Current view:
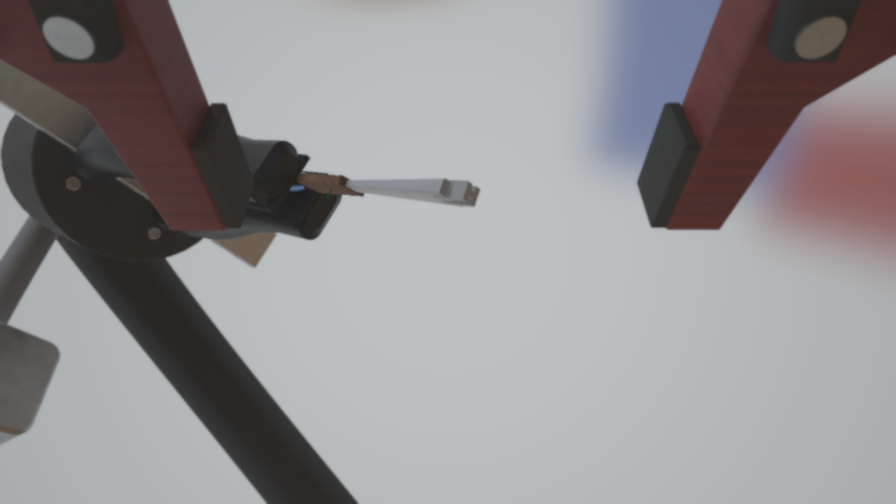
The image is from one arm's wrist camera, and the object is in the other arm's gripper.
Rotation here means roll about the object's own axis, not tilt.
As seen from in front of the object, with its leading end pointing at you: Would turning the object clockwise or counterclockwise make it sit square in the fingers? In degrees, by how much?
clockwise, 12.6 degrees
